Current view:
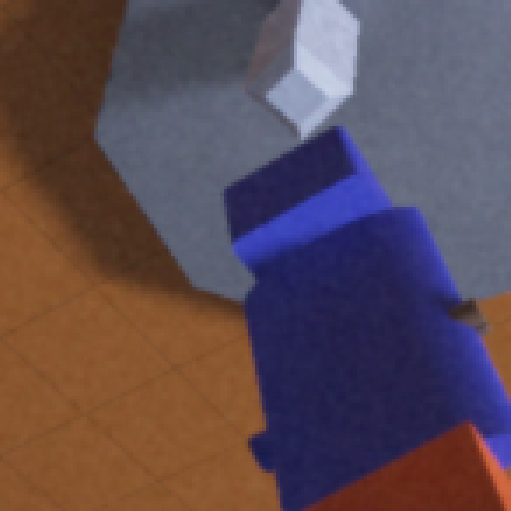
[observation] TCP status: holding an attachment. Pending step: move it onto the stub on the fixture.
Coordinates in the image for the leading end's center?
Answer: (314, 206)

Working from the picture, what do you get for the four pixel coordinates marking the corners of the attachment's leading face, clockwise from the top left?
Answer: (218, 189), (340, 120), (403, 220), (291, 283)

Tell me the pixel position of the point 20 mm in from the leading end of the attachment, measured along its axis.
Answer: (348, 312)

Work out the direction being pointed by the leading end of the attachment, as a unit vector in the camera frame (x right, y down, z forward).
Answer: [-0.28, -0.61, 0.74]

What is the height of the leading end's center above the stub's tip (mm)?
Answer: 19.1 mm

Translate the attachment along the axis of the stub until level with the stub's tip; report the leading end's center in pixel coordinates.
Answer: (324, 129)

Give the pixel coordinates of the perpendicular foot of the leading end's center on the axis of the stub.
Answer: (283, 171)

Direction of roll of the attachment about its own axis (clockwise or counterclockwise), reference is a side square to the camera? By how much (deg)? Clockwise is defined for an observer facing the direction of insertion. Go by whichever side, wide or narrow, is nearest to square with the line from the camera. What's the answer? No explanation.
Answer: counterclockwise, 15 degrees

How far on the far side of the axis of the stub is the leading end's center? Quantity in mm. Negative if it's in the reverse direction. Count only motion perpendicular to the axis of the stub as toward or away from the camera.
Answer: +3.5

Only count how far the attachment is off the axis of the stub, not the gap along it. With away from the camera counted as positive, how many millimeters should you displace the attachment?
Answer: -3.5 mm

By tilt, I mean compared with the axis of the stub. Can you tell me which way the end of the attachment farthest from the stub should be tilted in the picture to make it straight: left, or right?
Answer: Left

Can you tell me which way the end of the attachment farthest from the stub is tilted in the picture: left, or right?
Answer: Right

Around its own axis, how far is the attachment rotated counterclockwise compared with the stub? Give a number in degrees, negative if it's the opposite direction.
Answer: -18

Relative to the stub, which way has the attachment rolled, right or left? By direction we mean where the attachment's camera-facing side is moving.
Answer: right
